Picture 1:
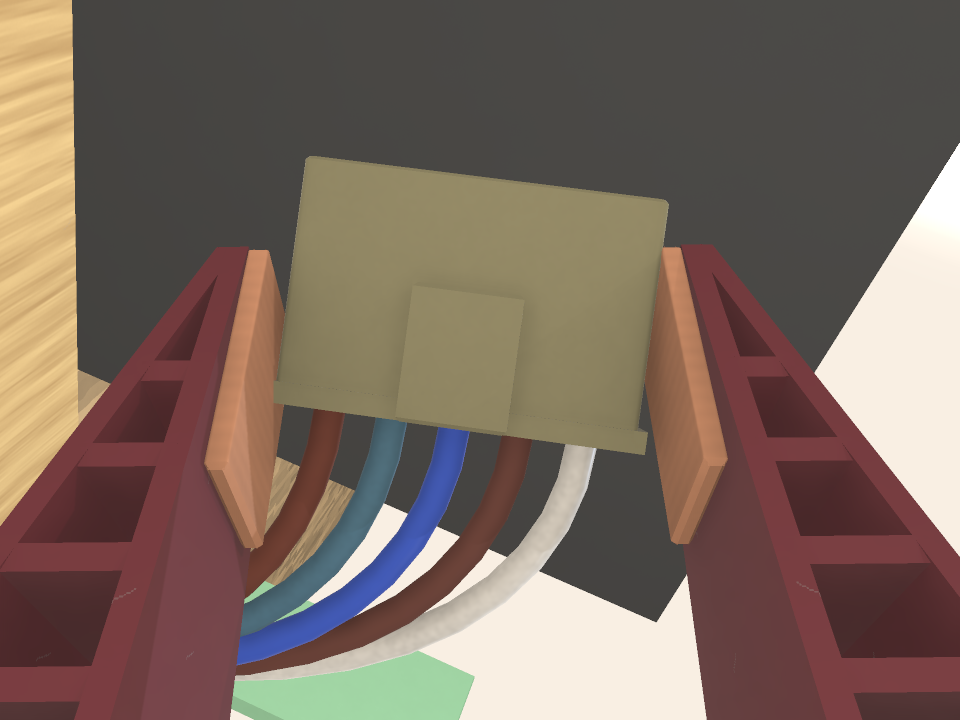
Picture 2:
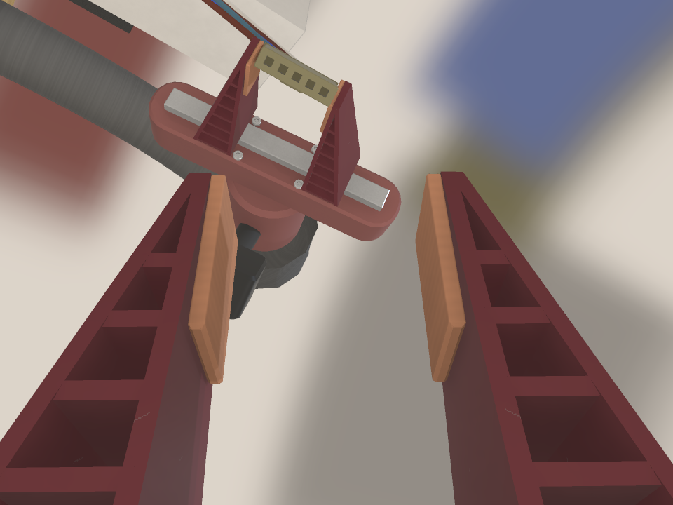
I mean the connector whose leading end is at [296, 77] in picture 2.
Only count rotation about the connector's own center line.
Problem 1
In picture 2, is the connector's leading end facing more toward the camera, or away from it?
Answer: Toward

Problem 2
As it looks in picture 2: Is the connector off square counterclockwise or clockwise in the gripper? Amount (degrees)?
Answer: Clockwise, 3.8°
